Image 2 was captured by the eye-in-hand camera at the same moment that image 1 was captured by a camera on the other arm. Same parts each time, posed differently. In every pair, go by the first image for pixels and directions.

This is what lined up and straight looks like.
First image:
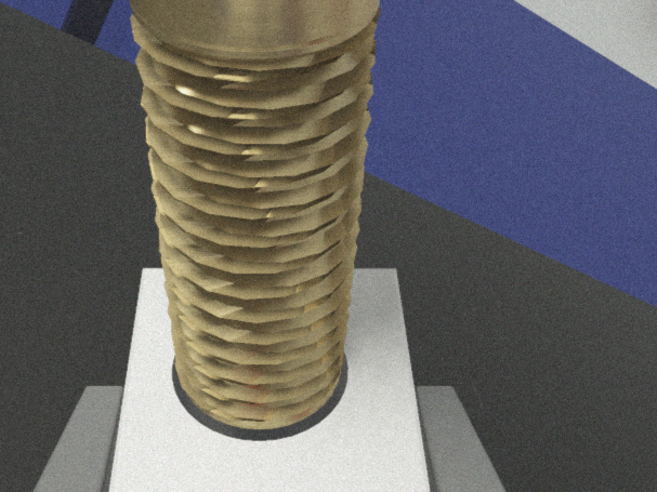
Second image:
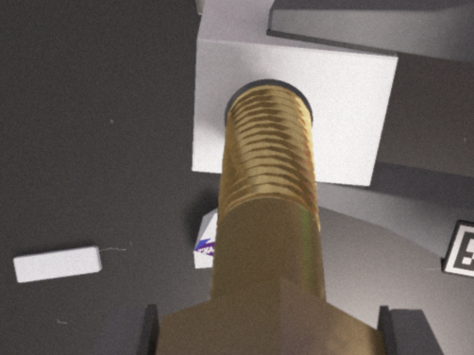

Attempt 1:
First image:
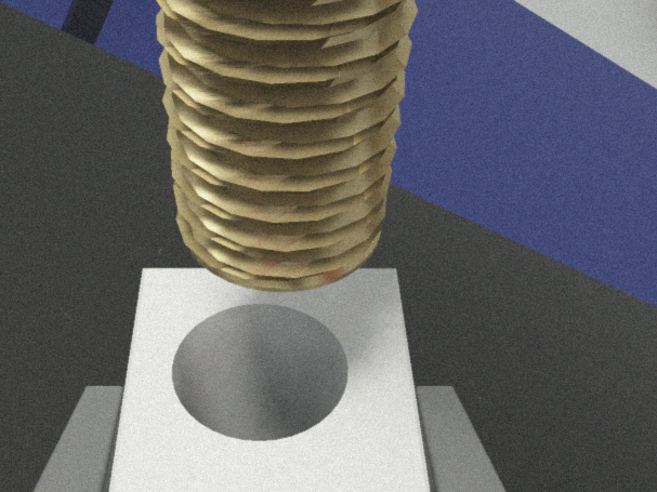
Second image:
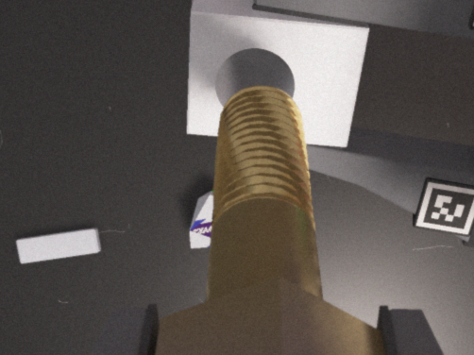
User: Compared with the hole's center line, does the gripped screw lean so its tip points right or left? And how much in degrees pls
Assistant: 0 deg
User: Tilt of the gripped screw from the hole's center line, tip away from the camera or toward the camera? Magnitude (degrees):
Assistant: away, 1 deg
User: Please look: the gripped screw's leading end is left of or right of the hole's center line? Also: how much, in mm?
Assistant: right, 2.2 mm
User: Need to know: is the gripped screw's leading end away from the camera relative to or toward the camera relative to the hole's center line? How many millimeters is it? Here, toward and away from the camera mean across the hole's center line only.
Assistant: toward, 1.4 mm
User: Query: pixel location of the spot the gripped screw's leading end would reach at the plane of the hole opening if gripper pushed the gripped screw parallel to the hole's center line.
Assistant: [278, 376]
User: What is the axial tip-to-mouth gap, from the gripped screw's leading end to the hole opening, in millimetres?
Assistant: 23.6 mm

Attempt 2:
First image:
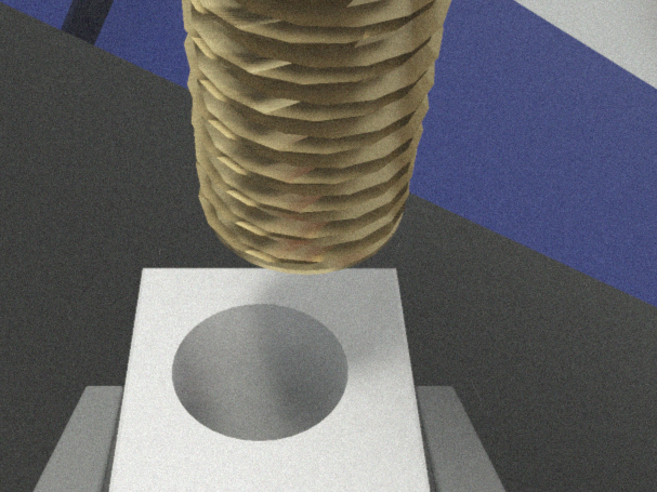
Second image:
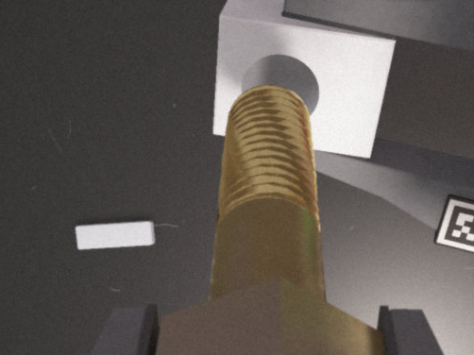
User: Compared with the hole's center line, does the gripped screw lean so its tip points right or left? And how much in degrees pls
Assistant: 0 deg
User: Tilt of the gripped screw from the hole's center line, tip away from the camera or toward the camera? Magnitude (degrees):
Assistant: away, 7 deg
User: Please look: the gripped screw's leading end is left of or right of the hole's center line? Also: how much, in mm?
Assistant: right, 4.4 mm
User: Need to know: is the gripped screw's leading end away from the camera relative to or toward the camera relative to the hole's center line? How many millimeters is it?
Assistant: away, 0.3 mm
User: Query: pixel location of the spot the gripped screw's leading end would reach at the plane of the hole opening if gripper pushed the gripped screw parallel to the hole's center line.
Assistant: [296, 366]
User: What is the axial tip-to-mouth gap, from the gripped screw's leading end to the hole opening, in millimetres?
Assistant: 25.3 mm

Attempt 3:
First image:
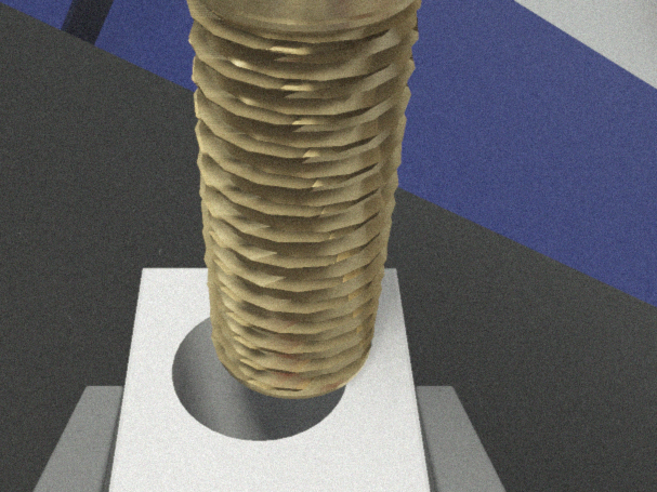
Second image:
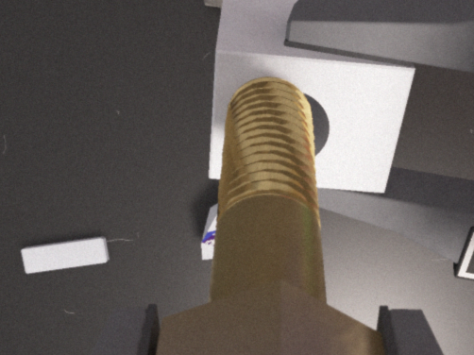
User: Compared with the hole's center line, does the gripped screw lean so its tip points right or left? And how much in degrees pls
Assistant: 0 deg
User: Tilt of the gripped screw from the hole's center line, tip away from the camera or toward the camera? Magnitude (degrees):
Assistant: 0 deg
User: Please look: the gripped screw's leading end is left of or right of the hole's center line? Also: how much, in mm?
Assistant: right, 3.9 mm
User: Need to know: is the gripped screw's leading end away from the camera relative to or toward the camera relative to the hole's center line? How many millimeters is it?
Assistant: away, 4.5 mm
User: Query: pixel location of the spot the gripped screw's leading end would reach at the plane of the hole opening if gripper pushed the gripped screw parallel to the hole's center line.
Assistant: [292, 339]
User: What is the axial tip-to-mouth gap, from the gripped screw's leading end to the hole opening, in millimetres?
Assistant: 0.1 mm
